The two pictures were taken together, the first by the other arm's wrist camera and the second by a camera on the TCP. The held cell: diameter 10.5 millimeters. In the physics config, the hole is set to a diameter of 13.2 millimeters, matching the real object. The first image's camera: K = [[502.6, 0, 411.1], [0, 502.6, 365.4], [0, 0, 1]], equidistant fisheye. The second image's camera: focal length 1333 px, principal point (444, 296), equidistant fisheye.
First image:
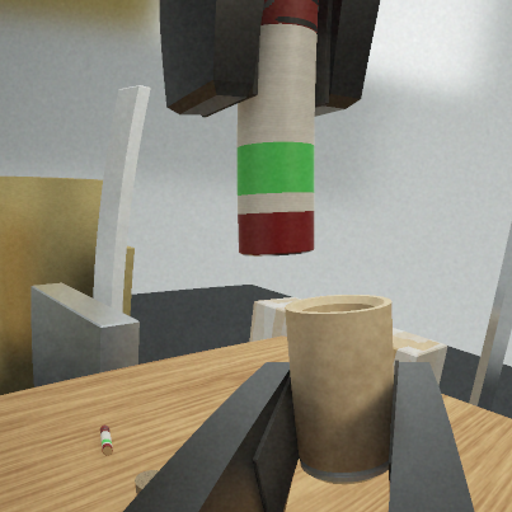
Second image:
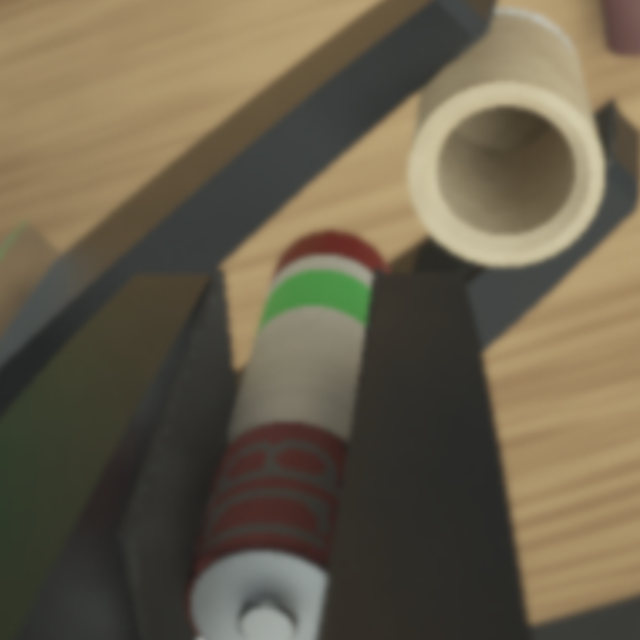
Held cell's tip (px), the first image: (276, 252)
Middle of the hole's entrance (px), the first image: (338, 303)
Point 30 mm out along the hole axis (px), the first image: (332, 124)
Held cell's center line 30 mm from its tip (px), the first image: (278, 41)
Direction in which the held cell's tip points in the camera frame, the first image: [-0.01, 0.95, 0.31]
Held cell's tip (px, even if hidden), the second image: (333, 281)
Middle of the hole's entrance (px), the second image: (506, 176)
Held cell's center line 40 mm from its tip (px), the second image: (277, 572)
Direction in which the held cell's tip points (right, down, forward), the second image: [0.02, -0.46, 0.89]
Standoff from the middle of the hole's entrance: 1.00 cm
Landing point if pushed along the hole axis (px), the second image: (344, 236)
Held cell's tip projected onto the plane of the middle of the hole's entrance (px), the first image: (281, 323)

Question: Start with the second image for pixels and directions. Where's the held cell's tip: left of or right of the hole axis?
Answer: Left

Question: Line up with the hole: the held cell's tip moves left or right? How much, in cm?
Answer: Right, 1.44 cm

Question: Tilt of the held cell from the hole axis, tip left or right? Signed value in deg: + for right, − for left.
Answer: -1

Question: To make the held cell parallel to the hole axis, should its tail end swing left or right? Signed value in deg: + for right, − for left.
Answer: -1

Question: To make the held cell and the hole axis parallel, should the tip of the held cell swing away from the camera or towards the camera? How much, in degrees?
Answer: Away, 2 deg

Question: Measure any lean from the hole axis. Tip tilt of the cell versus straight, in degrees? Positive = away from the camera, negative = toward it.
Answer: -2°

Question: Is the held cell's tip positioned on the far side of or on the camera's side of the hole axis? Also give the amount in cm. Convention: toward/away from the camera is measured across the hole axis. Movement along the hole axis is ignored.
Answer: Far side, 0.79 cm

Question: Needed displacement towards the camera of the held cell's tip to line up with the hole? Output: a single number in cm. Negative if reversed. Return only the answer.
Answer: 0.79
